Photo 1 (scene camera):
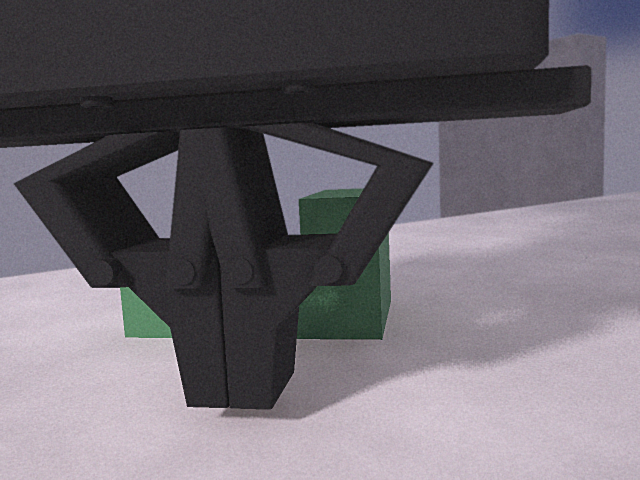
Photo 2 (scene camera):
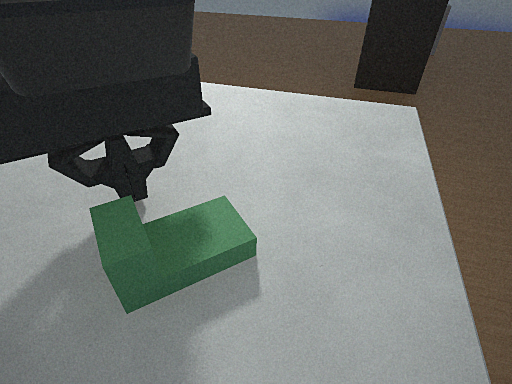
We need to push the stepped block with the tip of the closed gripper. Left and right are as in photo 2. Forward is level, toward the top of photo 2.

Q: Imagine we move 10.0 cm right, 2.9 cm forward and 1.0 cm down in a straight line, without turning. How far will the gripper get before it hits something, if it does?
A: About 4.8 cm
